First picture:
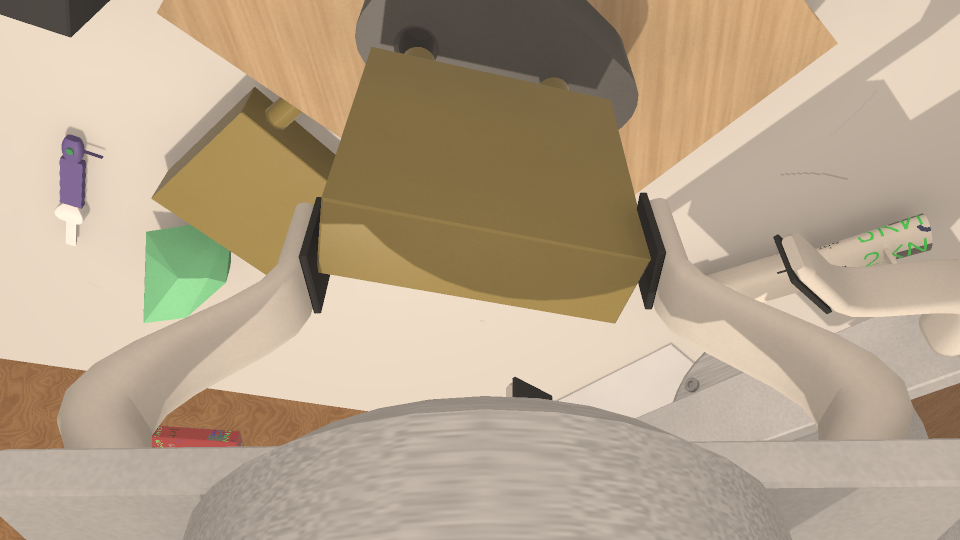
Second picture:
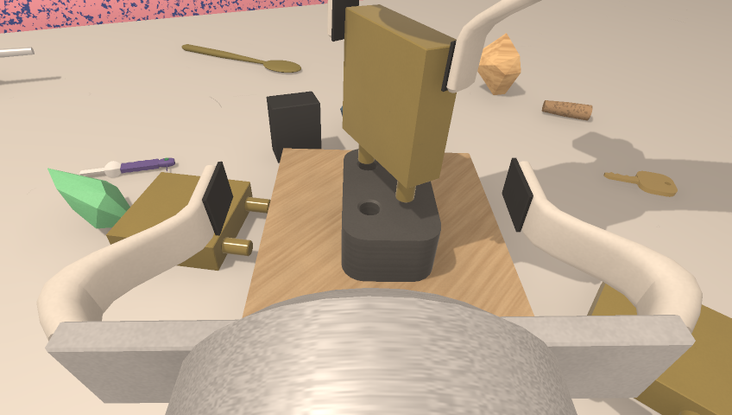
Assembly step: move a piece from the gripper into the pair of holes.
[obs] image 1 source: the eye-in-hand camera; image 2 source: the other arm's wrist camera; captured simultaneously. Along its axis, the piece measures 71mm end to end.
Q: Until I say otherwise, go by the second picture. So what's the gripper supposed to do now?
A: Turn the piece 29° clockwise, as seen from its back end. Move the piece 7 mm to the left and 1 mm nearer to the camera. Then slide it straight in.

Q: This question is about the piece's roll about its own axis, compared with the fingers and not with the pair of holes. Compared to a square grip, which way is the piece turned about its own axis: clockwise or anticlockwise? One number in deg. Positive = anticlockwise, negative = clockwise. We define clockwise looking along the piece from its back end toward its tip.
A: -13
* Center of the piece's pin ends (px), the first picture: [486, 77]
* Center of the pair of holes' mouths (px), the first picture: [468, 89]
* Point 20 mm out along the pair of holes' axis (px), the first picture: [466, 131]
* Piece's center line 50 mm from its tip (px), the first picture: [483, 195]
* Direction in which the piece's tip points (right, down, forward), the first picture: [0.02, -0.69, 0.73]
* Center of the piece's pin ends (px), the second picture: [384, 177]
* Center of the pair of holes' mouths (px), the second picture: [368, 184]
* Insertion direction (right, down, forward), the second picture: [-0.05, 0.77, 0.64]
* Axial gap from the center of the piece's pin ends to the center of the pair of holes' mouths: 4 mm
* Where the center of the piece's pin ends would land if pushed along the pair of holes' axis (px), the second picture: [383, 184]
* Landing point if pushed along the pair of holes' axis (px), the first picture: [486, 69]

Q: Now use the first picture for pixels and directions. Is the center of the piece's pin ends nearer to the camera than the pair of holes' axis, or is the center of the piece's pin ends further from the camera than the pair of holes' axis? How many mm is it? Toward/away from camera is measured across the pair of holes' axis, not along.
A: Nearer, 6 mm
